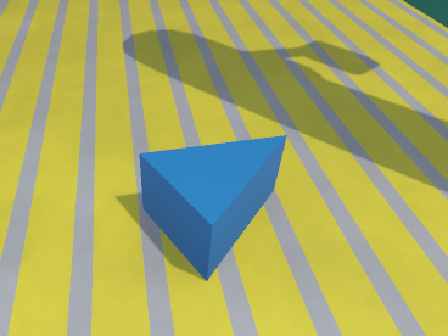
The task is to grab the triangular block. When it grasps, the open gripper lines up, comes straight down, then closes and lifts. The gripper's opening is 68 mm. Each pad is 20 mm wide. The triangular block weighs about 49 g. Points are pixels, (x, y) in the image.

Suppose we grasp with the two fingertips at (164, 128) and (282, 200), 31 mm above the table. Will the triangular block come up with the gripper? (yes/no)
yes
